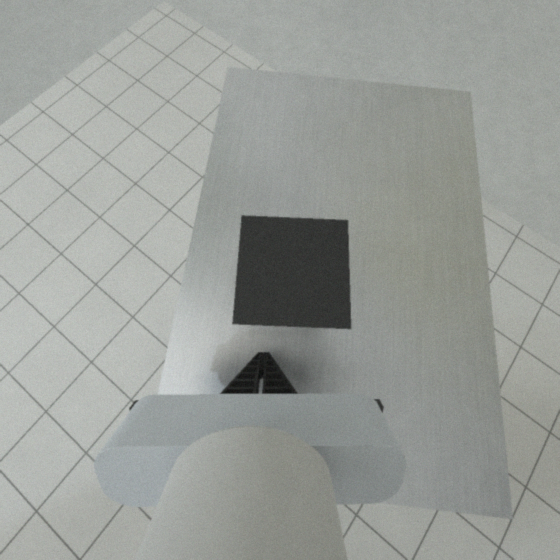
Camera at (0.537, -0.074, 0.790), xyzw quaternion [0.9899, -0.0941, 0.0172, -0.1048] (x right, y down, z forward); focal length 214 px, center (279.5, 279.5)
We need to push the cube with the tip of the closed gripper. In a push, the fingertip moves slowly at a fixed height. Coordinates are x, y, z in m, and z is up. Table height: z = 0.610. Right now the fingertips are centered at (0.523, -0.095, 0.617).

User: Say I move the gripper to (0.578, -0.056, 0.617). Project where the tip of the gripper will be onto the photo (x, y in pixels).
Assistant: (322, 293)

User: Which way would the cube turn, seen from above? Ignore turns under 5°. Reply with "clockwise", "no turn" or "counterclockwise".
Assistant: counterclockwise
